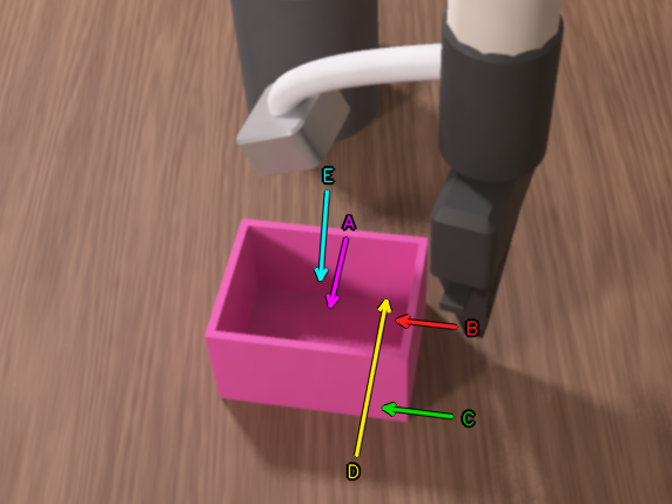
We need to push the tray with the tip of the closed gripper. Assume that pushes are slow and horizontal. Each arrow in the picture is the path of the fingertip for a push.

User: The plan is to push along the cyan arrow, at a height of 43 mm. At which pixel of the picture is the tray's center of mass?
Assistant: (323, 324)

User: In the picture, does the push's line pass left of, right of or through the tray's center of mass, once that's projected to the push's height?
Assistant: Through it

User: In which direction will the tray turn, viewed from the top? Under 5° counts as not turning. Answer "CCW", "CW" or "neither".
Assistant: neither
